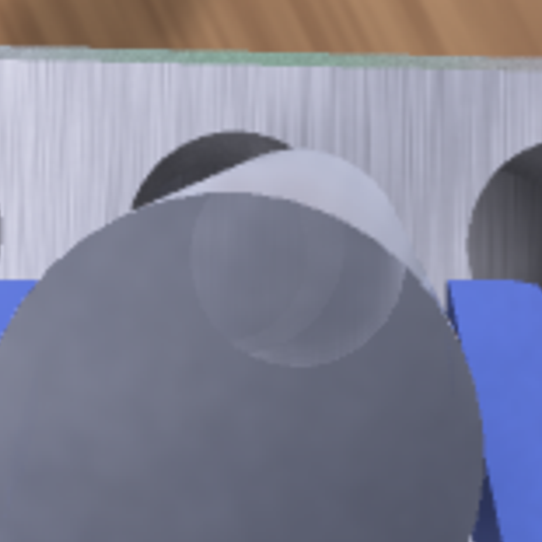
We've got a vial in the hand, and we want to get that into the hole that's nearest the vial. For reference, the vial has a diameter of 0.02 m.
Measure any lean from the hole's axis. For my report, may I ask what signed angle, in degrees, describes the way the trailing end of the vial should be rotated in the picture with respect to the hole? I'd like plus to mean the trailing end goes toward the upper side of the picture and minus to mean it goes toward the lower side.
+5°
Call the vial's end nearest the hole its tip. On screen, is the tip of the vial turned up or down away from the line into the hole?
up
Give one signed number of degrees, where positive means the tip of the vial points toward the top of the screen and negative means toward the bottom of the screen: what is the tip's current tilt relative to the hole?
5
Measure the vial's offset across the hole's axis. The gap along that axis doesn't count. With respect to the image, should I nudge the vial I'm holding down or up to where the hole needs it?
up
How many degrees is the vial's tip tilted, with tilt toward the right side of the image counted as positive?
5°
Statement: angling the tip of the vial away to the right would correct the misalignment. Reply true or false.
false
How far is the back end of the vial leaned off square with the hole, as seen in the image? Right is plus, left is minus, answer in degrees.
-5°
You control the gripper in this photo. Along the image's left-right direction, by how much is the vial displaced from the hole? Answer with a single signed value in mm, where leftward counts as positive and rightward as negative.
-5.8 mm
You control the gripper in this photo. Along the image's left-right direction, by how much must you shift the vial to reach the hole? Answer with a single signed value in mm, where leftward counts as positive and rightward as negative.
+5.8 mm
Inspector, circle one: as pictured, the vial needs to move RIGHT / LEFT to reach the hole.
Left
